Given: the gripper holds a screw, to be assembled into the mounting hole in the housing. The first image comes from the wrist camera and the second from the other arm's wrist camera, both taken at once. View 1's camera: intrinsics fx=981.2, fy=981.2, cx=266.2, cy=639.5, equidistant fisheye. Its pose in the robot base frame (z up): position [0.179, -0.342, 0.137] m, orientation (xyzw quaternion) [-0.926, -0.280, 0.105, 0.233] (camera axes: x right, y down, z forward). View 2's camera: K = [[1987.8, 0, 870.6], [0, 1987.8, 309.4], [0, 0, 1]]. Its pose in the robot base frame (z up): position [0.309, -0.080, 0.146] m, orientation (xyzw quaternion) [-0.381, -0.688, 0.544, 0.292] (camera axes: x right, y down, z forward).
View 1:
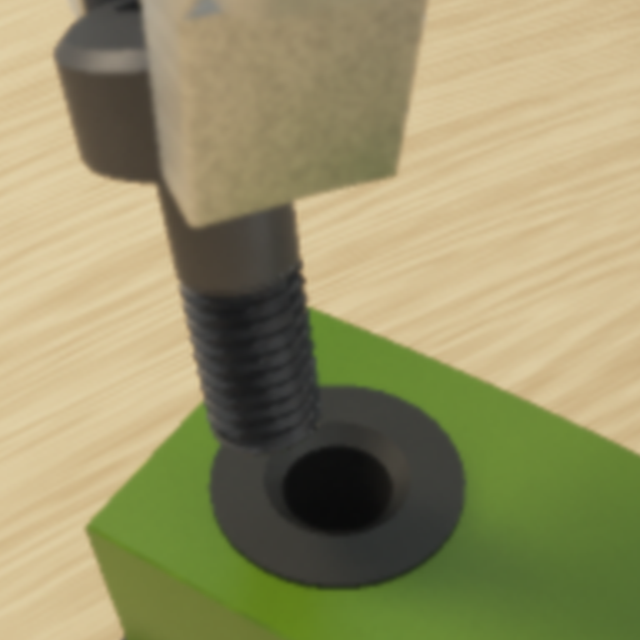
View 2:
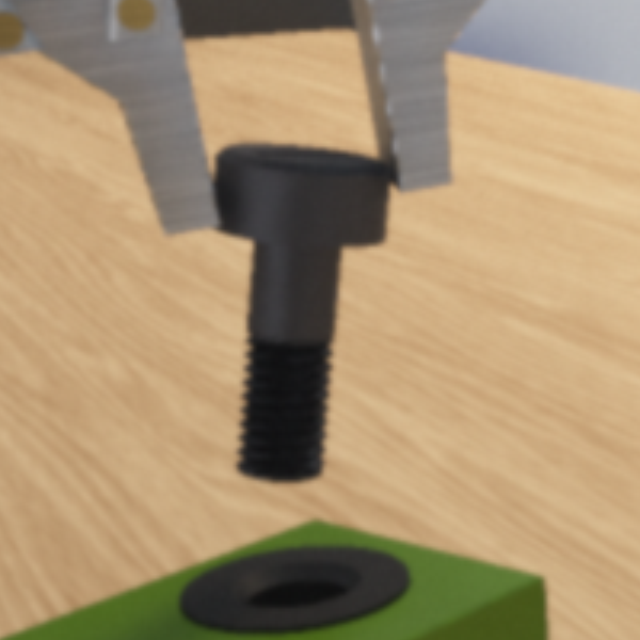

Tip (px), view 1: (265, 420)
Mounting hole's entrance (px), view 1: (337, 476)
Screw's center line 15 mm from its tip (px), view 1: (244, 300)
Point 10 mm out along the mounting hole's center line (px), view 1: (336, 418)
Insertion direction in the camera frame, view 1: [0.06, 0.49, 0.87]
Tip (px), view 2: (279, 472)
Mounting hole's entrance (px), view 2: (296, 584)
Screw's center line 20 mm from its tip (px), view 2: (291, 329)
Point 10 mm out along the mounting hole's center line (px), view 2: (290, 513)
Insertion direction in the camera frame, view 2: [0.01, 0.97, 0.24]
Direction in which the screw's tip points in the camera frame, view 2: [-0.13, 0.98, 0.16]
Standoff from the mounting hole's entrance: 13 mm
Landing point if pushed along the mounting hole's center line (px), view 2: (287, 564)
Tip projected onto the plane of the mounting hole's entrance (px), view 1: (273, 499)

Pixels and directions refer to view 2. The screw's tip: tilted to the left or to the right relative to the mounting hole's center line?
Left

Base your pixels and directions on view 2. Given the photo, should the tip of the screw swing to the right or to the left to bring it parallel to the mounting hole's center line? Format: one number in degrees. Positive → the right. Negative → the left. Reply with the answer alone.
8.9

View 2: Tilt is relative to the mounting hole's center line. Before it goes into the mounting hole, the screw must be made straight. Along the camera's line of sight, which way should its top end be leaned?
Toward the camera

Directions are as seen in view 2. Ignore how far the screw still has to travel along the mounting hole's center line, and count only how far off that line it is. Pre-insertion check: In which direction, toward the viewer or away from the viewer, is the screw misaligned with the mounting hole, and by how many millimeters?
Away from the viewer, 8 mm

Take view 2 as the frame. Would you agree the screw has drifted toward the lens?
No

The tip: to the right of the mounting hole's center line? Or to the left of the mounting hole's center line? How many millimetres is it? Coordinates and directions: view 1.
Left, 7 mm

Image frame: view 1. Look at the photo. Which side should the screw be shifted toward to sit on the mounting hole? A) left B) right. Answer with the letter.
B
